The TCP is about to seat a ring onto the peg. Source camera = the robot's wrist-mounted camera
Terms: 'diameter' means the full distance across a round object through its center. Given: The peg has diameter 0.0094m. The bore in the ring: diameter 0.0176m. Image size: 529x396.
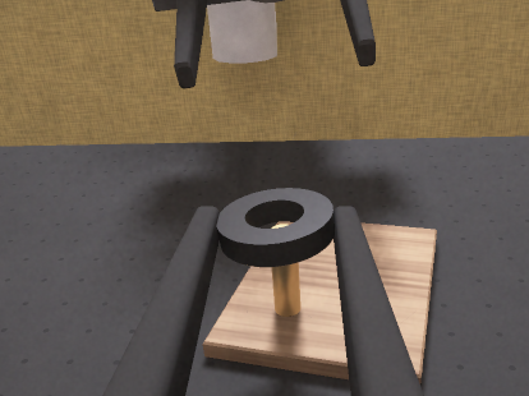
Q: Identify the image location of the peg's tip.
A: x=282, y=230

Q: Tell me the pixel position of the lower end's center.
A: x=277, y=235

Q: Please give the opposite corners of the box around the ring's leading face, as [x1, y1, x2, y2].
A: [220, 209, 335, 268]

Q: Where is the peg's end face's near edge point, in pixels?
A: x=283, y=236

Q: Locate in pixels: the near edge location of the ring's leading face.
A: x=279, y=267

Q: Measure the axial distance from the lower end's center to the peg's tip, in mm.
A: 6.7 mm

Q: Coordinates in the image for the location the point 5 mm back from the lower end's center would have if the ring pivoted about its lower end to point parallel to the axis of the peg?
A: x=276, y=221

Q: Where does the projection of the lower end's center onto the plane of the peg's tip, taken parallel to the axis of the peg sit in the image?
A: x=279, y=254

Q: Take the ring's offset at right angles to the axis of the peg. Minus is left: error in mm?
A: -1.7 mm

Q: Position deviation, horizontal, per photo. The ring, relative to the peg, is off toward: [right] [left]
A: Left

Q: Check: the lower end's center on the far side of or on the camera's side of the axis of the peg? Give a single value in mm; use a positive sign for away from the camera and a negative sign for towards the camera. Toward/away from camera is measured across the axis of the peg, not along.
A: -15.3
